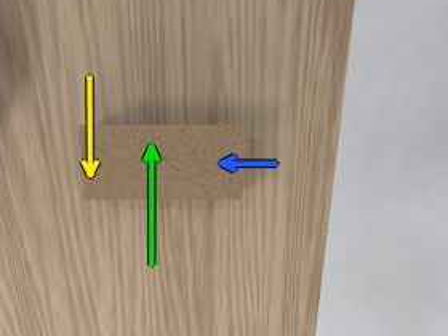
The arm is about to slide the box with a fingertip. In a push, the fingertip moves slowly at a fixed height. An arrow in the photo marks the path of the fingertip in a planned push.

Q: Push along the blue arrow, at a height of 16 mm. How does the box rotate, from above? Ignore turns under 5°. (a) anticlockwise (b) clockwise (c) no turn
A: c
